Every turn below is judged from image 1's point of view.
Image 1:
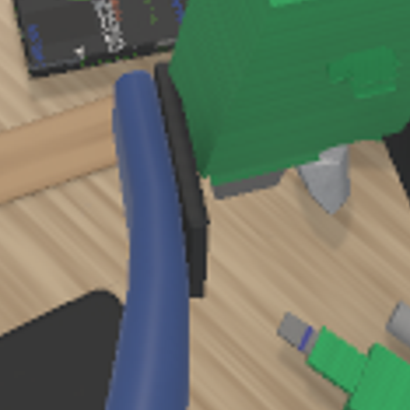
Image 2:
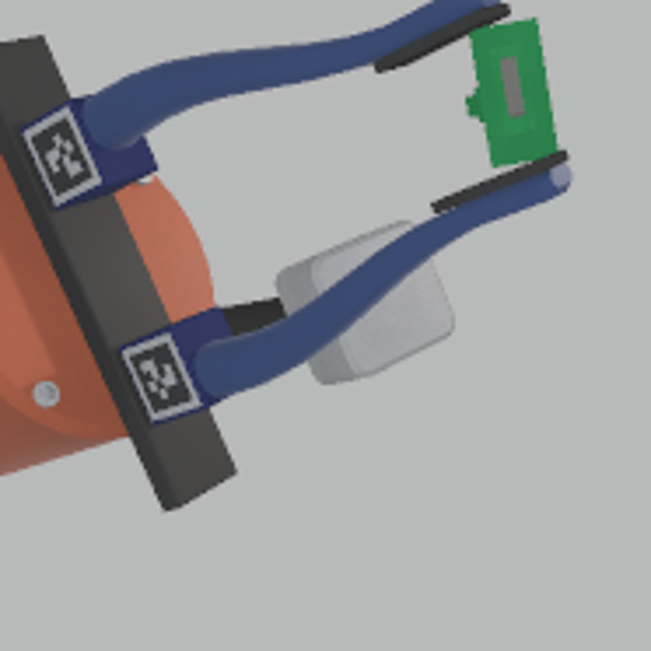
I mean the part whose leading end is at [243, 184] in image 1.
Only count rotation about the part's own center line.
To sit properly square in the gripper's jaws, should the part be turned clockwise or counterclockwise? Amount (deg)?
13° clockwise
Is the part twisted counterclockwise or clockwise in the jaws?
Counterclockwise
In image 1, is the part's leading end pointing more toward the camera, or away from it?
Away
